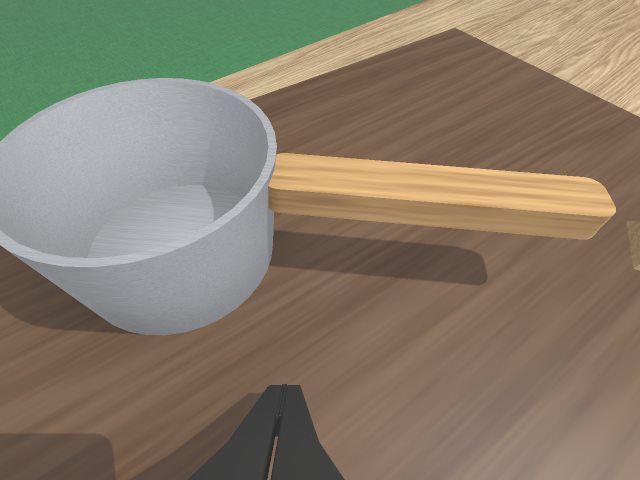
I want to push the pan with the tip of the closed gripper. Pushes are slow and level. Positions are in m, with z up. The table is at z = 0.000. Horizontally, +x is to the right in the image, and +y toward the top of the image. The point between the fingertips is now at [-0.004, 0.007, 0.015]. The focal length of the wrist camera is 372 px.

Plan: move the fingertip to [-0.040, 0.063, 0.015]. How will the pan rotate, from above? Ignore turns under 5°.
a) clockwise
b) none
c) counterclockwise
b
